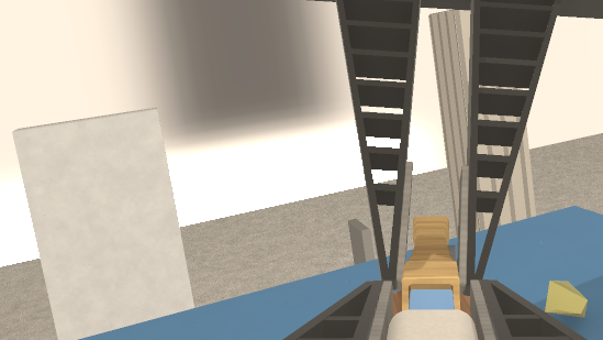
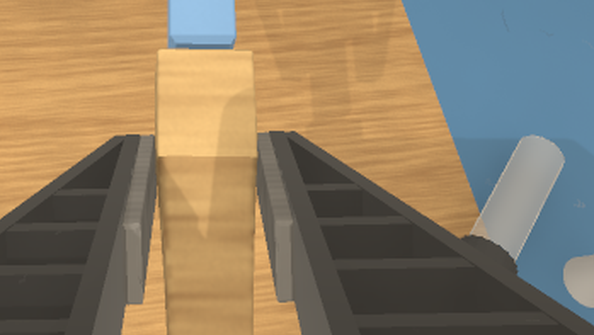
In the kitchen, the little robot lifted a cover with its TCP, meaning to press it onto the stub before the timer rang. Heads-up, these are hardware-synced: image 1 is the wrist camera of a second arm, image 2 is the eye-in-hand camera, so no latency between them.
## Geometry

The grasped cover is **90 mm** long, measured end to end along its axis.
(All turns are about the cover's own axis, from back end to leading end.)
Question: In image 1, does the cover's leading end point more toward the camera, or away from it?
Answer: toward

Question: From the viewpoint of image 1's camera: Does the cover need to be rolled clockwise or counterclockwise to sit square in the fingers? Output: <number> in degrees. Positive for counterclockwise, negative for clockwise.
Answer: -5

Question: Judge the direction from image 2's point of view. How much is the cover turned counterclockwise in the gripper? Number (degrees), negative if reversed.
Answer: -5

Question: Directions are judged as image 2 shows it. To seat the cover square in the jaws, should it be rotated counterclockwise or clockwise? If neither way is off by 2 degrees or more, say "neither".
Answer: counterclockwise
